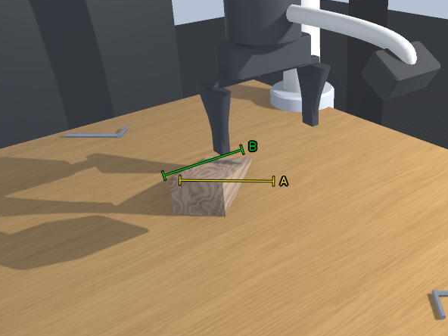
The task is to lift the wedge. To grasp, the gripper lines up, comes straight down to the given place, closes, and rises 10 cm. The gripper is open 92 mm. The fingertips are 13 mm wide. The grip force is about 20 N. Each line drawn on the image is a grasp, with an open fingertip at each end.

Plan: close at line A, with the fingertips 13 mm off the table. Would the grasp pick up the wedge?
Yes
